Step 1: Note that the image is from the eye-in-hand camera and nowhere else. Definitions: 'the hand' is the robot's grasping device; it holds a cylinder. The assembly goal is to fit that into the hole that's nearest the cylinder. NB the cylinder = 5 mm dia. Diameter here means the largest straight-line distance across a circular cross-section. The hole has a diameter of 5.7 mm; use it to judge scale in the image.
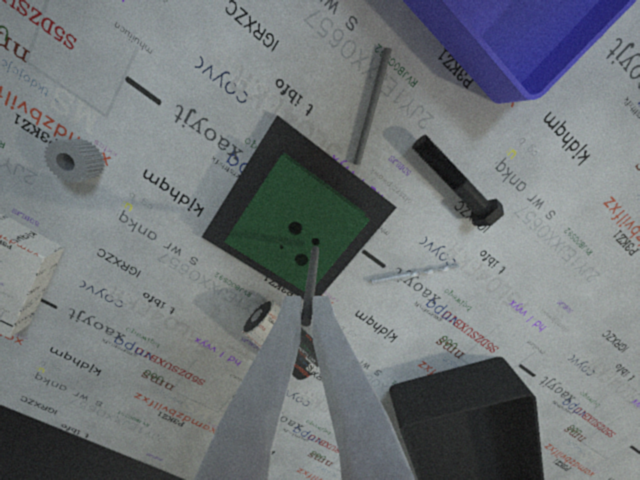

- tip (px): (315, 249)
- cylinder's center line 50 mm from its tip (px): (309, 296)
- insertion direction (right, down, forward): [-0.01, -0.38, 0.93]
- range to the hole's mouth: 19.6 cm
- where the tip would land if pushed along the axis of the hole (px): (315, 245)
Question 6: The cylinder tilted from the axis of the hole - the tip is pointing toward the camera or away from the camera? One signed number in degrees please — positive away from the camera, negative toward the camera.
-5
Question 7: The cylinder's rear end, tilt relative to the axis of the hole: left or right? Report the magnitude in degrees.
left, 4°
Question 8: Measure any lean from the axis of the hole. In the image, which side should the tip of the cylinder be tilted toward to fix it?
Left
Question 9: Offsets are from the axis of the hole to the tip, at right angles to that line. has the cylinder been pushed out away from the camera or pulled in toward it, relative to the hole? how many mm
pushed out away from the camera, 3 mm
